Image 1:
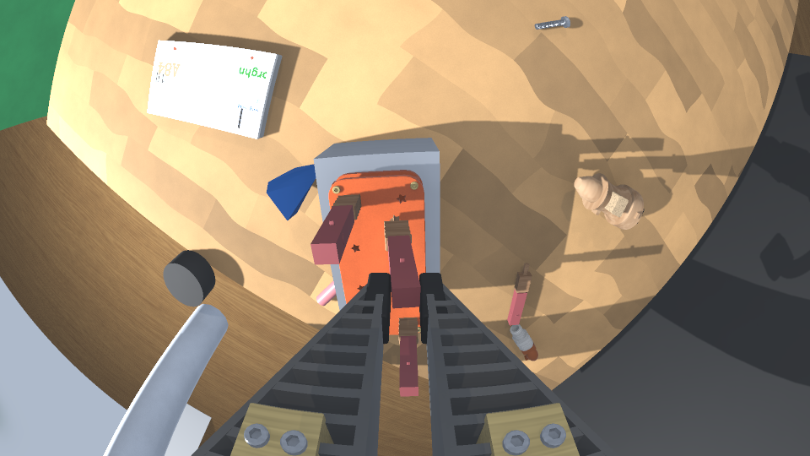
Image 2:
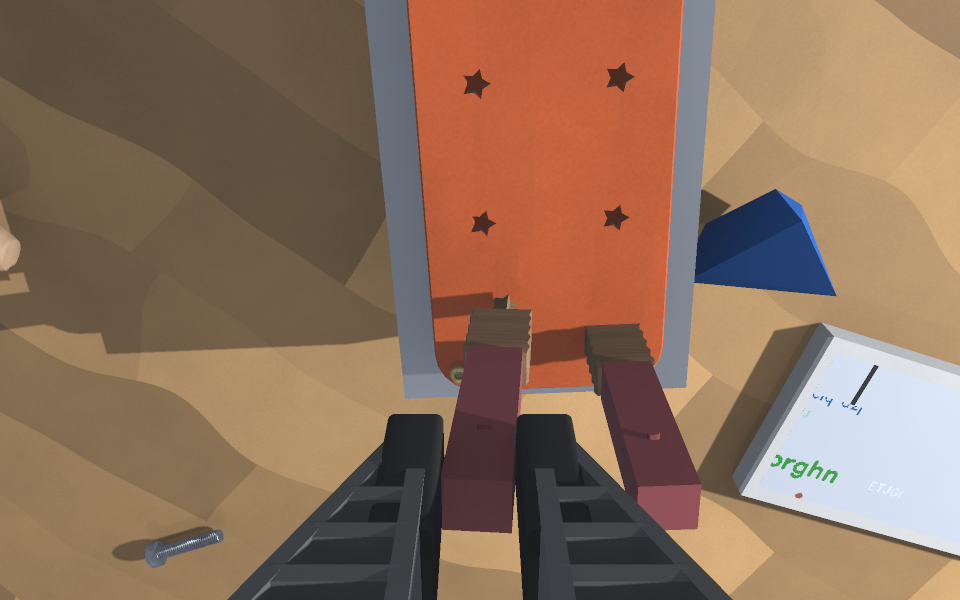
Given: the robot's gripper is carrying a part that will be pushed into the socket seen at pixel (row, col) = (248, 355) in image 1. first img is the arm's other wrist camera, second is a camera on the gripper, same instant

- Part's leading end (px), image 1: (395, 218)
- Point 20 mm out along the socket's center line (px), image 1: (350, 265)
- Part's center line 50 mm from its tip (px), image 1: (401, 266)
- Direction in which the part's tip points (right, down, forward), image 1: [-0.09, -0.43, 0.90]
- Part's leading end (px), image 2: (504, 303)
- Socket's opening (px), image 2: (615, 218)
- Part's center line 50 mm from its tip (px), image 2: (487, 424)
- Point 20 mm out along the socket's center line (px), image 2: (631, 250)
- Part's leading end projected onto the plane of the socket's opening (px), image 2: (504, 300)
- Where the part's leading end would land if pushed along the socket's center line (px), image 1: (395, 217)
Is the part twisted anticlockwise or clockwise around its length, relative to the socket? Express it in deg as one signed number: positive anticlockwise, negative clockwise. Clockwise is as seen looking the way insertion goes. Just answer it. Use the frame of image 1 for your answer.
-2
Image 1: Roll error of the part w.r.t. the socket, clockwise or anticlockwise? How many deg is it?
Clockwise, 2°
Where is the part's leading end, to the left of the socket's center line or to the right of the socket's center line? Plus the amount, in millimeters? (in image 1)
Right, 19 mm
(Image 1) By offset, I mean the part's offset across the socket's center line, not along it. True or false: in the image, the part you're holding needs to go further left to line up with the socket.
True
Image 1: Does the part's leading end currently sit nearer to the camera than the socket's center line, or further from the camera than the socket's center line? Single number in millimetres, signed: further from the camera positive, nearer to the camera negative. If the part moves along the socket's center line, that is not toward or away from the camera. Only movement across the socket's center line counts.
-25
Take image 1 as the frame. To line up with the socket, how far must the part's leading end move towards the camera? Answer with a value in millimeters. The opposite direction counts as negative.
-25
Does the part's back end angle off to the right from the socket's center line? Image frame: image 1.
Yes
